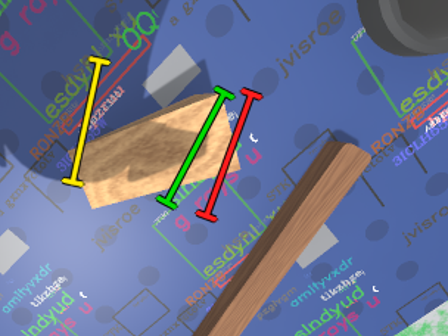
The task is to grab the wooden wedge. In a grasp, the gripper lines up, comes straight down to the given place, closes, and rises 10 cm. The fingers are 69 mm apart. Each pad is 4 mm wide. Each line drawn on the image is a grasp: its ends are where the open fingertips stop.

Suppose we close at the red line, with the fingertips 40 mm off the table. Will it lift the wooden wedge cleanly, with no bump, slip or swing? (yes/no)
no
